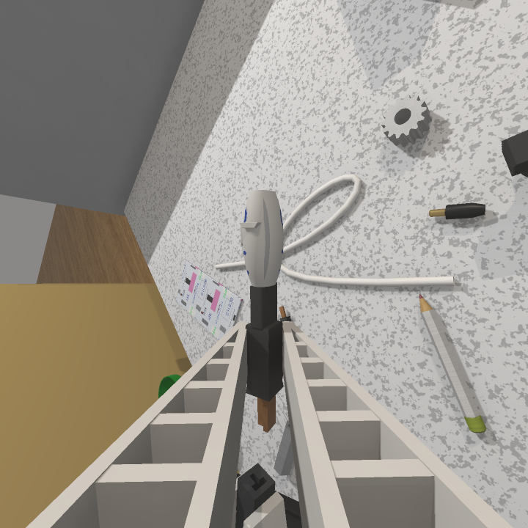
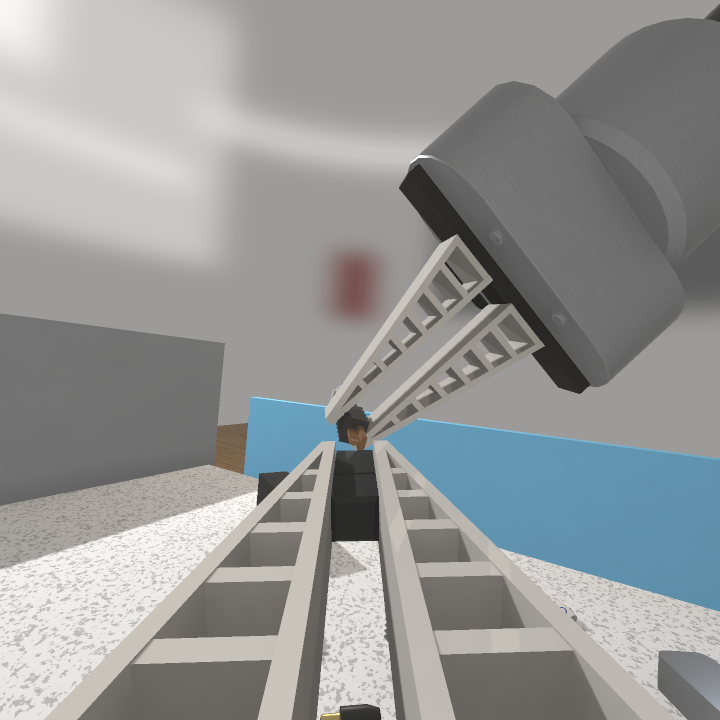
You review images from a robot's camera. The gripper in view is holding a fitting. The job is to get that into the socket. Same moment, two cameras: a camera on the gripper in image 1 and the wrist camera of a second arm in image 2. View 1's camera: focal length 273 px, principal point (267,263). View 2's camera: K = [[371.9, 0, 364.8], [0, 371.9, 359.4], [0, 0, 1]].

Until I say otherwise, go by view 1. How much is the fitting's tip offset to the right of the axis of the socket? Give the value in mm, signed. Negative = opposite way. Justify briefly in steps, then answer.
Tip at (265,425), socket at (256,480)
Gap along the axis ≈ 20.6 mm
Pushed straight in, it lands at (261,479)
Its miss has a component of 5.4 px right
Scale that way ≈ 3.07 px/mm
Offset = 5.4 / 3.07 = 1.8 mm
Final answer: +1.8
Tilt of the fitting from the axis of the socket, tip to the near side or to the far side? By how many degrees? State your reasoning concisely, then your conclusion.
Tip at (265,425)
50 mm back along its center line: (263,266)
If it were straight, that would be at (275,269)
The difference has a component of 2.5 px to the far side
At about 0.74 px/mm, that's 2.5 / 0.74 = 3.4 mm
Its rear end leans asin(3.4 / 50) = 4° that way, so its tip points to the near side
Final answer: 4° to the near side
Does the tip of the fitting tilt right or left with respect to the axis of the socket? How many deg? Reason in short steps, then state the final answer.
Tip at (265,425)
50 mm back along its center line: (263,266)
If it were straight, that would be at (275,269)
The difference has a component of 11.8 px left
At about 3.54 px/mm, that's 11.8 / 3.54 = 3.3 mm
Its rear end leans asin(3.3 / 50) = 4° that way, so its tip points right
Final answer: 4° right
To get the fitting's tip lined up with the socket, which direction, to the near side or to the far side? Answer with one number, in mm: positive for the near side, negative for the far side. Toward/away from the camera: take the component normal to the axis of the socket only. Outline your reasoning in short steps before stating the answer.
View 1: tip at (265,425), socket at (256,480)
View 2: tip at (357,444), socket at (354,467)
Let g be the gap along the axis, d the offset away from view 1's camera, and s the offset to the right in view 1
s ≈ 1.7 mm
In view 1 it looks 13.4 mm out along the axis: 0.65 g + 0.76 d - 0.01 s = 13.4
In view 2 it looks 6.8 mm out along the axis: 0.39 g - 0.64 d - 0.66 s = 6.8
Solving: g = 20.5 mm, d = 0.1 mm
Final answer: +0.1
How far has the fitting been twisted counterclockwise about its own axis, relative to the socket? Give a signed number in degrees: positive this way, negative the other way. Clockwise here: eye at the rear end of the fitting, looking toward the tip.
+16
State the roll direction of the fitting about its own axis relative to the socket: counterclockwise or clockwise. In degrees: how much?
16° counterclockwise
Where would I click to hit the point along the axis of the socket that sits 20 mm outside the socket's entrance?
(259,427)
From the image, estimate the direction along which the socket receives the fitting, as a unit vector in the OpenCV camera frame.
[-0.06, 0.98, 0.20]
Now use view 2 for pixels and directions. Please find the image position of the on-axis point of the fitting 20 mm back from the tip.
(351,424)
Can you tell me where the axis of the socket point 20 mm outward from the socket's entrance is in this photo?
(354,440)
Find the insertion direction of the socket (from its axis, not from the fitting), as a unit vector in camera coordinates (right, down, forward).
[0.03, 0.12, -0.99]
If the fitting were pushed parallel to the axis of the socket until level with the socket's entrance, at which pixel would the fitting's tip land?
(358,472)
